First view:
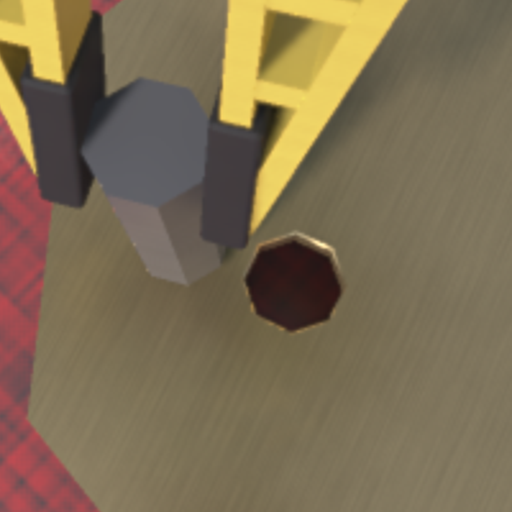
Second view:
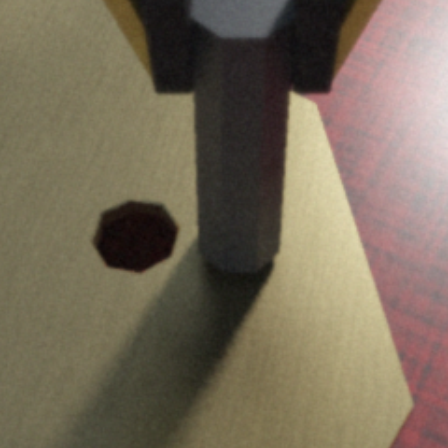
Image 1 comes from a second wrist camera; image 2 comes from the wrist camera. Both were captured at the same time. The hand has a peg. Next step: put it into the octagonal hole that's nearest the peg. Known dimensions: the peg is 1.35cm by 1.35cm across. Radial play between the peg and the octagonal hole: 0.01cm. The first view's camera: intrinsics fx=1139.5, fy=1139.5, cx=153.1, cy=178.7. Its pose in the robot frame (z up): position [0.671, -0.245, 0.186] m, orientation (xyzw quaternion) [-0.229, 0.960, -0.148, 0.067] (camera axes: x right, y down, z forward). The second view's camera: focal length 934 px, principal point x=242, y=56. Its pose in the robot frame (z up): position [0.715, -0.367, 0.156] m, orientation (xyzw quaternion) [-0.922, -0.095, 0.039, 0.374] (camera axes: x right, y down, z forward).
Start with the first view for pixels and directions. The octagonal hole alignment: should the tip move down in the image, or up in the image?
Down
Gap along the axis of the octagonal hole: 1.8 mm
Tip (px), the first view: x=181, y=237
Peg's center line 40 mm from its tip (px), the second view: x=242, y=60
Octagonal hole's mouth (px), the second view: x=135, y=234
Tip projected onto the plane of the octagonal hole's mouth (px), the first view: x=182, y=240
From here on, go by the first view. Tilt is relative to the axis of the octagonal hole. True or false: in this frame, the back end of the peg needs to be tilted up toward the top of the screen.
True
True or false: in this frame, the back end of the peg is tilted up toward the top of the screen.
False
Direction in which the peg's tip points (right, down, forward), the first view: [0.09, 0.25, 0.96]
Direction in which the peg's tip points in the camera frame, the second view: [-0.01, 0.74, 0.67]
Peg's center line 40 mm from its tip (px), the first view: x=157, y=166
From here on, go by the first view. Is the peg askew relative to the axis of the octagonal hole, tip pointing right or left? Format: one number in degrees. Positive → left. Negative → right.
-1.9
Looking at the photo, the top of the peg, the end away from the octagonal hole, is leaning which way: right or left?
left
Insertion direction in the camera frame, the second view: [0.00, 0.70, 0.72]
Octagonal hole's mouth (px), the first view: x=294, y=282
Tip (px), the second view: x=239, y=238
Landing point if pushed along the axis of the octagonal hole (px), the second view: x=239, y=244
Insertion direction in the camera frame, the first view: [0.06, 0.31, 0.95]
